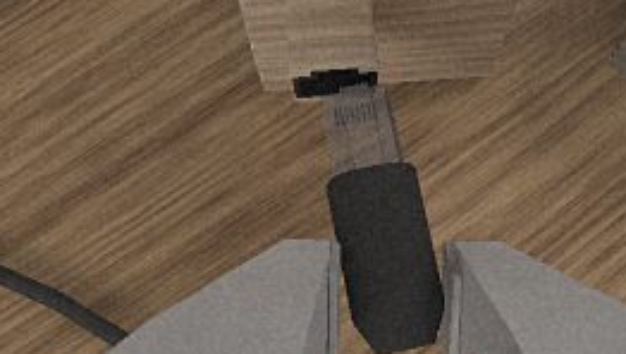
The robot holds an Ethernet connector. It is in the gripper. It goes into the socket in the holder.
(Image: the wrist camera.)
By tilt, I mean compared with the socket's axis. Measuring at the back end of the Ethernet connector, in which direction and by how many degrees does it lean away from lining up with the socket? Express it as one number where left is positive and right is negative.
-7°

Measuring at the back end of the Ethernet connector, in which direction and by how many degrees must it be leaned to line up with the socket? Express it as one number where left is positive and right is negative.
+7°

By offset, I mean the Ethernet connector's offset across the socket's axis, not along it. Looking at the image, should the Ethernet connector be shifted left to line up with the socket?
Yes

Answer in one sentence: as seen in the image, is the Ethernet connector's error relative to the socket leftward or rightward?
Its error is rightward.

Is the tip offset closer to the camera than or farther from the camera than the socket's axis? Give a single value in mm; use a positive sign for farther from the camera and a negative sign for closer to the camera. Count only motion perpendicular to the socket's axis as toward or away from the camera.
1

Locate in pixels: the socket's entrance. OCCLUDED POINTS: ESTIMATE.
(335, 85)

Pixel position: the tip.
(353, 95)

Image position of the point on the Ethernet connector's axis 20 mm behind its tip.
(376, 204)

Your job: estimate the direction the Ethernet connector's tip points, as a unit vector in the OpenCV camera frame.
[-0.19, -0.91, 0.37]

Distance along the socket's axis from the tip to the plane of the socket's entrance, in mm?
2 mm

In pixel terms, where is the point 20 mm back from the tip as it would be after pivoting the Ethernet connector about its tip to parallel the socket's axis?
(362, 206)

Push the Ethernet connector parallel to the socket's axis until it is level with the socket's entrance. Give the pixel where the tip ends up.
(352, 85)
